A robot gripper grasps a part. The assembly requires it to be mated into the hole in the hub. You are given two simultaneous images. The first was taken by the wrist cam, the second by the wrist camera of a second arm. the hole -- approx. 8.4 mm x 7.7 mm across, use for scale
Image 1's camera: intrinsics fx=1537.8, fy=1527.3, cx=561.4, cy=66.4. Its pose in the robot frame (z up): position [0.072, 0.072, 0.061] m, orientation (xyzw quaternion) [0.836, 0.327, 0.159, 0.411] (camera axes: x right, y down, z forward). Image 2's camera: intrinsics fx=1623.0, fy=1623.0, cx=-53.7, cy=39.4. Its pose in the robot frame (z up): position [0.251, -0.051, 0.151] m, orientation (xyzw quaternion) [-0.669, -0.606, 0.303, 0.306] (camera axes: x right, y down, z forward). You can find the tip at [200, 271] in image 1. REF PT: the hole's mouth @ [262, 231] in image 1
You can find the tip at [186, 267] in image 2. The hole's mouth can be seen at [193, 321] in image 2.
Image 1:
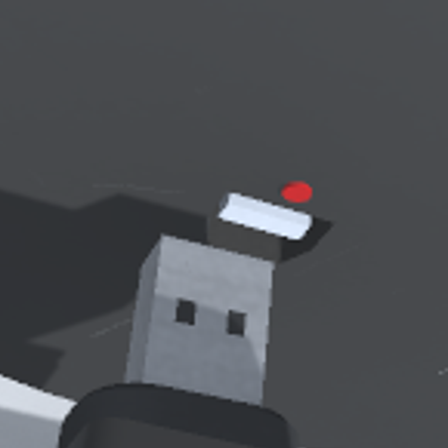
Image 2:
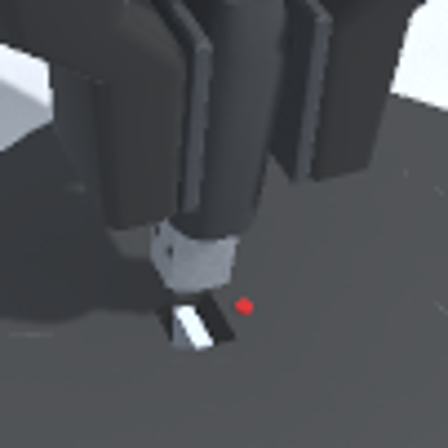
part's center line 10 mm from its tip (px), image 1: [185, 398]
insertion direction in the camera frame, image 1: [0.00, -0.79, 0.61]
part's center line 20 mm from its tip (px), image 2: [207, 146]
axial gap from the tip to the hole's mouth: 5.0 mm
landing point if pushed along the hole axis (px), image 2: [184, 295]
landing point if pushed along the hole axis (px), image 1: [210, 212]
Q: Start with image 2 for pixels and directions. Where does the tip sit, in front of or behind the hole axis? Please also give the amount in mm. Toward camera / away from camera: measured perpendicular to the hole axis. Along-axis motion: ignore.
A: behind, 4.1 mm
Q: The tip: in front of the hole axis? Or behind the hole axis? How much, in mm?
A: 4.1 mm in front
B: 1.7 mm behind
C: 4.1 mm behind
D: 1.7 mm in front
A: C
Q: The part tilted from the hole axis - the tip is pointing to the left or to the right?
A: left
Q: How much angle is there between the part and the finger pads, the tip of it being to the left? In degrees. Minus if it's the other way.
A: +3
